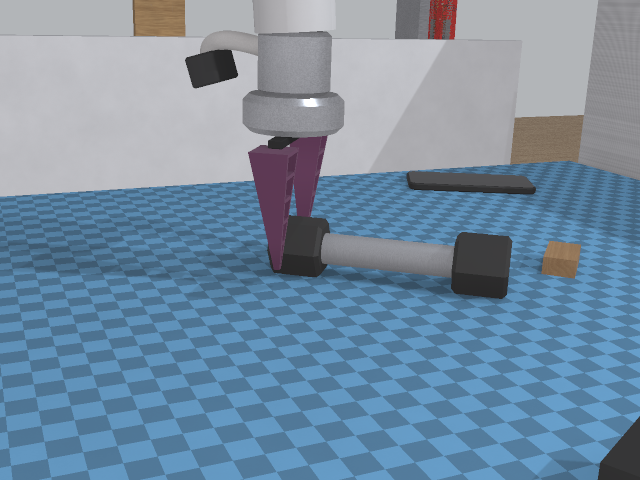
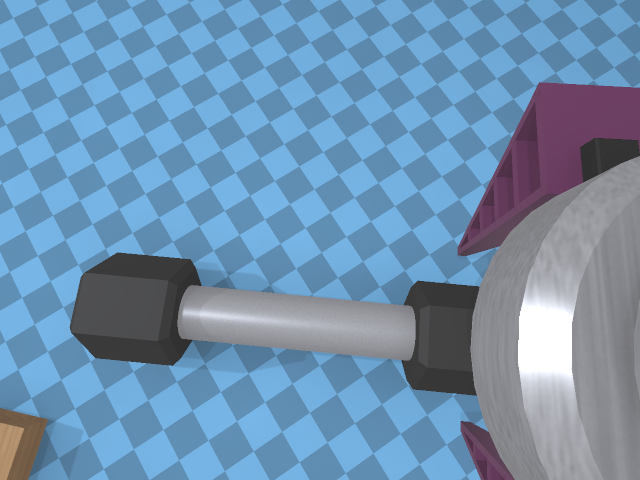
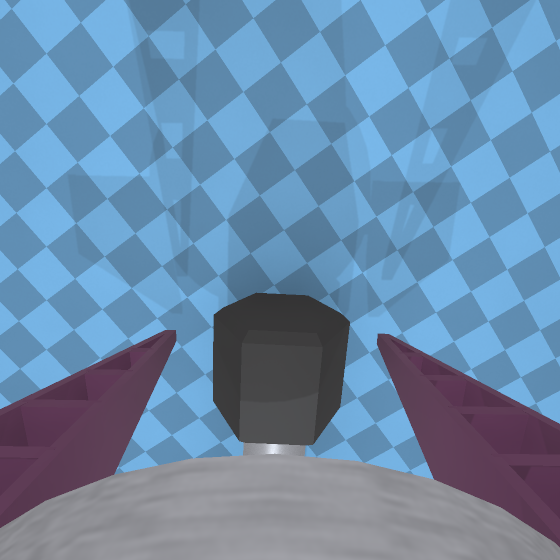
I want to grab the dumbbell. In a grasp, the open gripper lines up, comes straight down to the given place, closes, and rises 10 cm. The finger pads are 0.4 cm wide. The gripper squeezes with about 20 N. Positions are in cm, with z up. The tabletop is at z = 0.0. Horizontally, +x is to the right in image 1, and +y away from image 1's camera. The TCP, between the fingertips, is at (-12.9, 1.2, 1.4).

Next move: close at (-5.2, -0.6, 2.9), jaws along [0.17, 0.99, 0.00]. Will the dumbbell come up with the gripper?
No
